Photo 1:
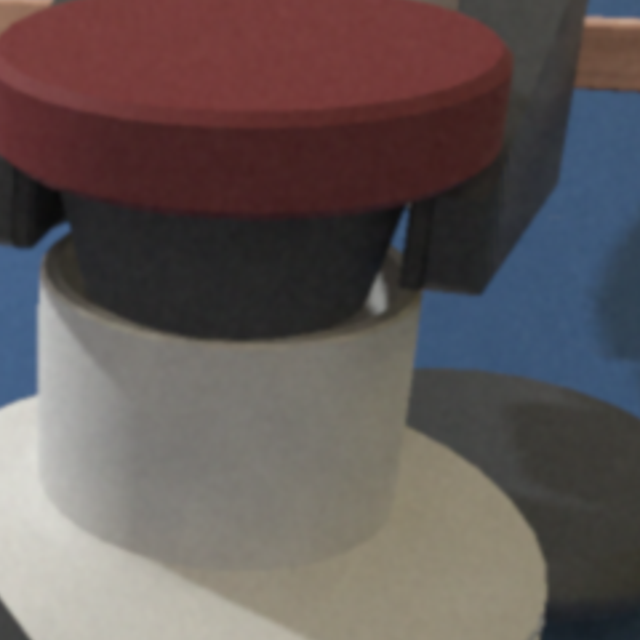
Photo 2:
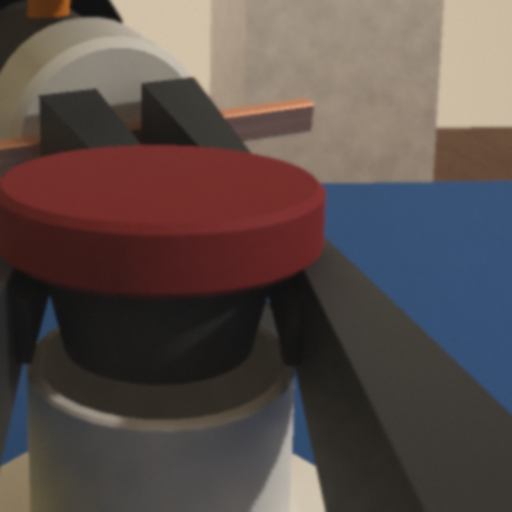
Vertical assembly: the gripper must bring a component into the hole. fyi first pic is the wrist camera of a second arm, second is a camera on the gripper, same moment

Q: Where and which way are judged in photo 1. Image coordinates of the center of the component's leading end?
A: (222, 279)

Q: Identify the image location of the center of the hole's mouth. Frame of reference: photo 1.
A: (226, 266)

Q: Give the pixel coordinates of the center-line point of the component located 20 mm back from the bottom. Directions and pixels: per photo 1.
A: (236, 73)

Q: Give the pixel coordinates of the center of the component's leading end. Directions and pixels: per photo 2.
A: (158, 340)

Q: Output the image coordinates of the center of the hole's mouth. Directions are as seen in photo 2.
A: (160, 356)

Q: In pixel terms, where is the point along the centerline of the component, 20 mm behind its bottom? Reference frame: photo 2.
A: (159, 200)

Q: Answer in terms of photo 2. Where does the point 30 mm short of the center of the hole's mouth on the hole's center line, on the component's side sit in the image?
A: (161, 137)

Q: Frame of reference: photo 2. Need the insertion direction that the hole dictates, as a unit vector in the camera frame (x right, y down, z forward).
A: [0.00, 0.98, 0.18]

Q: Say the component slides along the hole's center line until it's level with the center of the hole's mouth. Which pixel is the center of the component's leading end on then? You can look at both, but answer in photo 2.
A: (158, 342)

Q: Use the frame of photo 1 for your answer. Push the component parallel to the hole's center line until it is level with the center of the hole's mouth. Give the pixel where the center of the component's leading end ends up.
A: (222, 282)

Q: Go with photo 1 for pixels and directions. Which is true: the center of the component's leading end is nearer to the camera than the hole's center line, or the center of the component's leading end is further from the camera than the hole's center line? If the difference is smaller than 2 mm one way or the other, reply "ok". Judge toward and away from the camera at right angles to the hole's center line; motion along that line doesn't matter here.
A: nearer

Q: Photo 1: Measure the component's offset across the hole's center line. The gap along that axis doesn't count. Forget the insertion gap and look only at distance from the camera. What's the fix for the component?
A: Move it away from the camera.

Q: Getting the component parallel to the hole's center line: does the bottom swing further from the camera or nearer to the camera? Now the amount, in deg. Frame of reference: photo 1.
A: nearer, 1°
